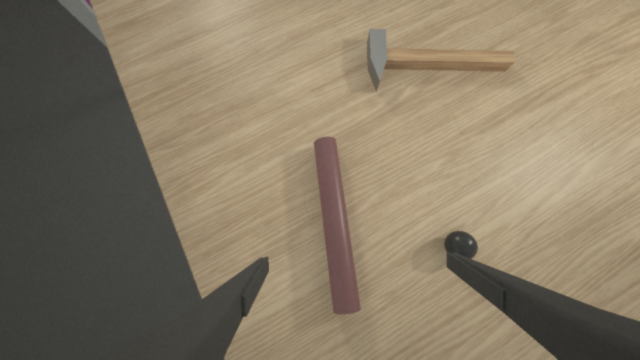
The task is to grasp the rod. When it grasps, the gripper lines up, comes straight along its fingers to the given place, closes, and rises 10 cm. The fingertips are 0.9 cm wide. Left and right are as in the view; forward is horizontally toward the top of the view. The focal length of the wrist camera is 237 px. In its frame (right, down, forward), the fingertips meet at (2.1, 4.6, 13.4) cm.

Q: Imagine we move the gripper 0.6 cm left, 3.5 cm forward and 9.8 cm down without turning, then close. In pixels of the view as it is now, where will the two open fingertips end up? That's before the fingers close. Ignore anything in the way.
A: (286, 222) and (386, 219)

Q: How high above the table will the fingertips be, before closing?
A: 2.8 cm

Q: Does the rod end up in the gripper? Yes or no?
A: No

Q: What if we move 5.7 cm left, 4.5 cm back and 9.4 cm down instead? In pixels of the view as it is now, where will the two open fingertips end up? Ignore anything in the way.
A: (225, 311) and (336, 309)

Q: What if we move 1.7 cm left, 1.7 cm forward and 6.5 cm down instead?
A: (266, 239) and (384, 236)

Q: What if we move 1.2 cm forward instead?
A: (270, 242) and (442, 237)

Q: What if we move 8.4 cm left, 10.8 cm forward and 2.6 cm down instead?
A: (181, 120) and (304, 117)

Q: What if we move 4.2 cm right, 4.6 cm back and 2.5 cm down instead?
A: (342, 342) and (507, 338)

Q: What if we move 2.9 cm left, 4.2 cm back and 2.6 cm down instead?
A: (226, 333) and (387, 329)

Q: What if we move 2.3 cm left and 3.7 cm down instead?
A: (248, 261) and (388, 257)

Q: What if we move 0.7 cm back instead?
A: (268, 277) and (448, 273)
